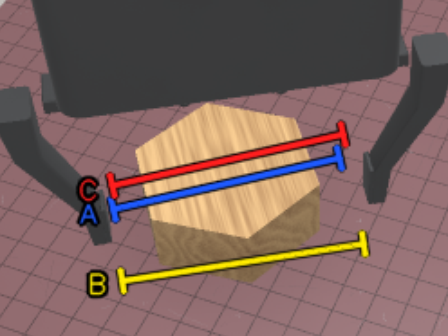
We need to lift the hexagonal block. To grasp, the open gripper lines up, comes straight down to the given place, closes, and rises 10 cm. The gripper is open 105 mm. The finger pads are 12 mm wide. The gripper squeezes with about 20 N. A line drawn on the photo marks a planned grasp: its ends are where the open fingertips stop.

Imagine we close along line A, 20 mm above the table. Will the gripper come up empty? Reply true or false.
false
